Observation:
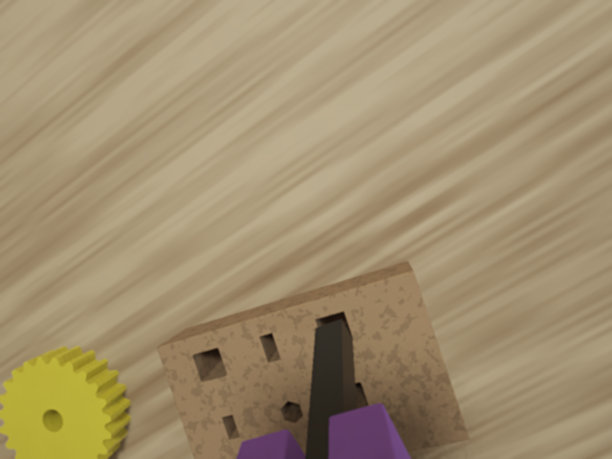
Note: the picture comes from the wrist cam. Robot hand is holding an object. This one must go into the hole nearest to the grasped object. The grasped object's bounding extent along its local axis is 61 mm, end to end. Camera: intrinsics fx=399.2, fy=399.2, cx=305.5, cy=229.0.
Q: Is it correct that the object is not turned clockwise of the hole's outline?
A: Yes
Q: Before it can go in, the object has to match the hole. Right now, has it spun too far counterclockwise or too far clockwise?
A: counterclockwise
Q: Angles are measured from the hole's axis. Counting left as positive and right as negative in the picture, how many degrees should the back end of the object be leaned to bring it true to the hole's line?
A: 11°
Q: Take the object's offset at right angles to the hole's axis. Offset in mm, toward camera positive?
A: 1 mm
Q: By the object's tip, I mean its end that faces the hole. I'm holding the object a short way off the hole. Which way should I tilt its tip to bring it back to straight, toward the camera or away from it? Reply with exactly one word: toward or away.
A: away
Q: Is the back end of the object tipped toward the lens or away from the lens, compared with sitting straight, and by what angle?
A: Away from the lens, 18°
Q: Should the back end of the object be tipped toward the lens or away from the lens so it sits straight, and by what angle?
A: Toward the lens, 18°
